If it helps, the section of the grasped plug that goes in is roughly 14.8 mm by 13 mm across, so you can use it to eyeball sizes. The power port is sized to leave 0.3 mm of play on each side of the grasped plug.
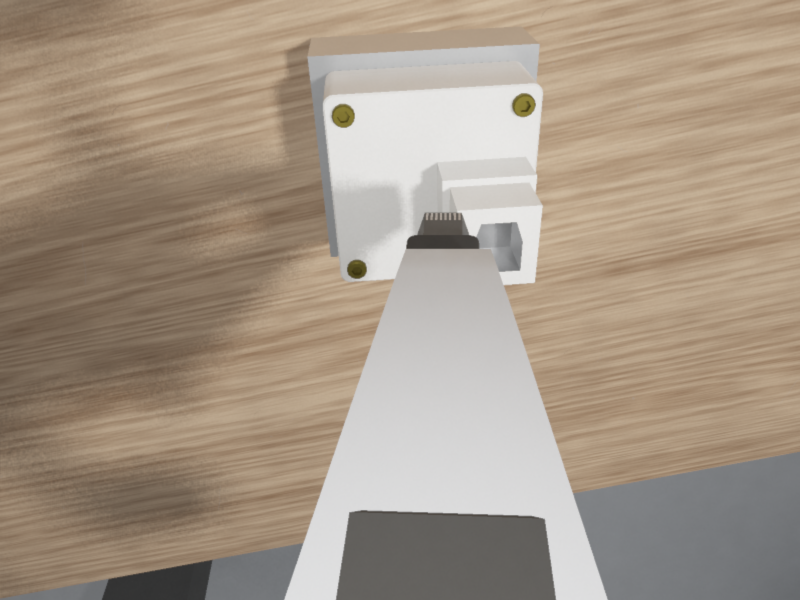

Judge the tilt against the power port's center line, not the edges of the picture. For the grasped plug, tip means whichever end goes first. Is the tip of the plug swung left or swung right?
It's swung right.
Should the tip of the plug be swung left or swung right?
It should be swung left.
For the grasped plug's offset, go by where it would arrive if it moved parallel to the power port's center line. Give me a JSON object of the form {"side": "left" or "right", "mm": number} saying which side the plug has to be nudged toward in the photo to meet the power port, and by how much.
{"side": "right", "mm": 12.6}
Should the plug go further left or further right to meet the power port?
right
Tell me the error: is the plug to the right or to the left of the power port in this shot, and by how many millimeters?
To the left, 12.6 millimeters
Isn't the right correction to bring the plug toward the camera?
No
